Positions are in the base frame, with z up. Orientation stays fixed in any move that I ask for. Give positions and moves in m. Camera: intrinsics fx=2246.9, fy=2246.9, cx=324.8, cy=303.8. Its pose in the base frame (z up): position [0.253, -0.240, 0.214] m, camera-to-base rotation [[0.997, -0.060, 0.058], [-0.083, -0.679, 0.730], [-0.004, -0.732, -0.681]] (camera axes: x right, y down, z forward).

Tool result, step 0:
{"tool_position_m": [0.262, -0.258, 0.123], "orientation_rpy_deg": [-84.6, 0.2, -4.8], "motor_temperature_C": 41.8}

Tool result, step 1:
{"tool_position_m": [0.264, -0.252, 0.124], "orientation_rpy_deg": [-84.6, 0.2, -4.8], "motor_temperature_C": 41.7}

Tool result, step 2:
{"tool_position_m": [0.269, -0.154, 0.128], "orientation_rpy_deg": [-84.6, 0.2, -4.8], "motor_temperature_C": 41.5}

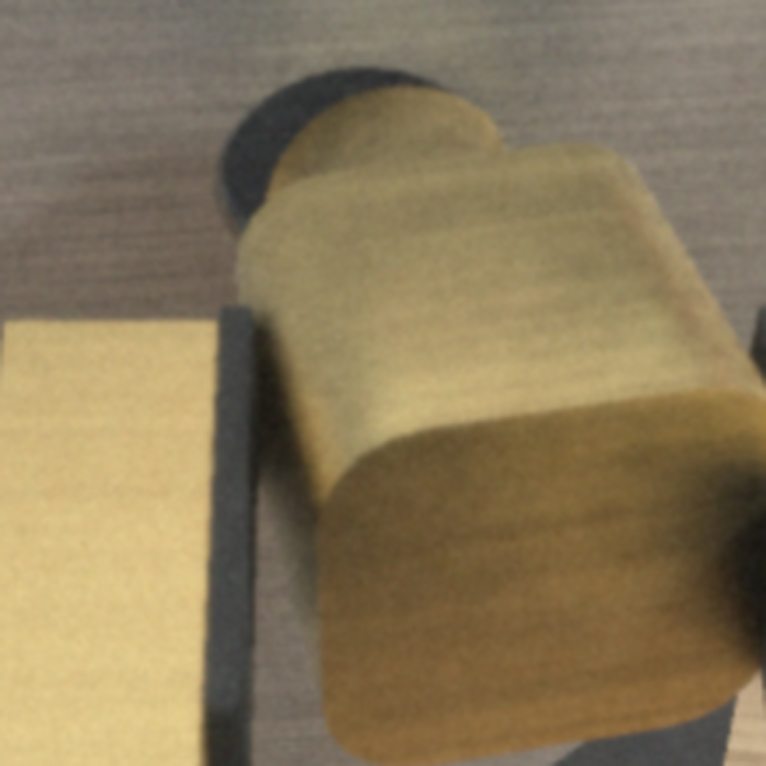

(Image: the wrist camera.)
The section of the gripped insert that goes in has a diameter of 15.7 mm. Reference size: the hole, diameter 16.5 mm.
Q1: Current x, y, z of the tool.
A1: [0.269, -0.154, 0.128]
